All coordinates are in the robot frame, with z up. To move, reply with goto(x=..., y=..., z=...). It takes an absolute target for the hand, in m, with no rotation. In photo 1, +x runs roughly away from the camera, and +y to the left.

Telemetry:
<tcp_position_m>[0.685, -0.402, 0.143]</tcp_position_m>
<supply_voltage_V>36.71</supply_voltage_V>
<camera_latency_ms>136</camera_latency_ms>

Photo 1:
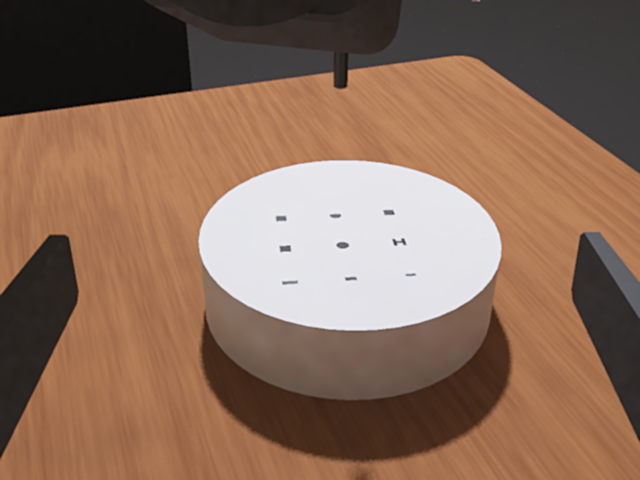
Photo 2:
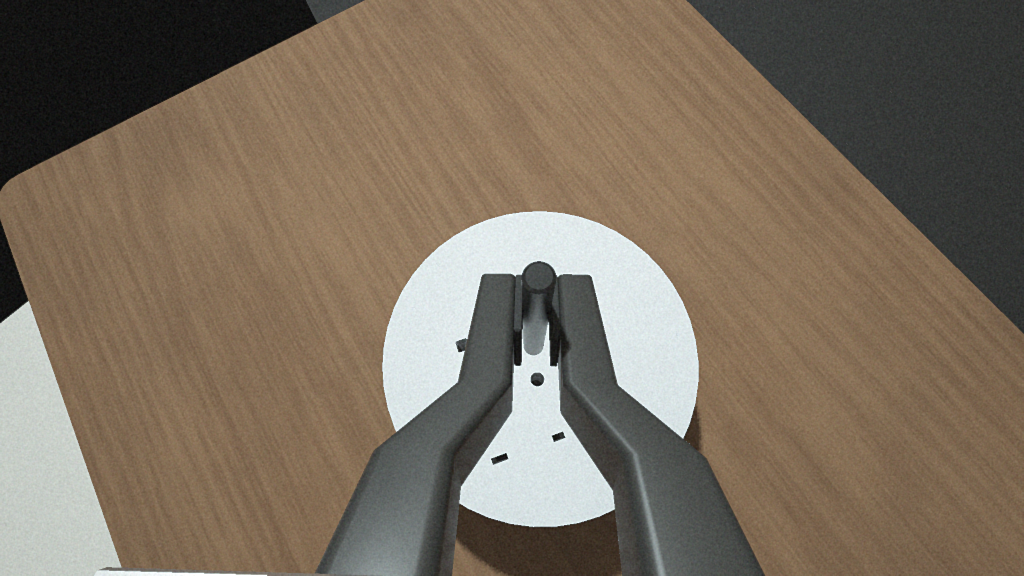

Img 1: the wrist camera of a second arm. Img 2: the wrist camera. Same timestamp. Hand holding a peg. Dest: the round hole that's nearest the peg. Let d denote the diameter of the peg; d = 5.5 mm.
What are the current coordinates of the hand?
[0.685, -0.402, 0.143]

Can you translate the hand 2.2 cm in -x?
goto(x=0.663, y=-0.402, z=0.143)
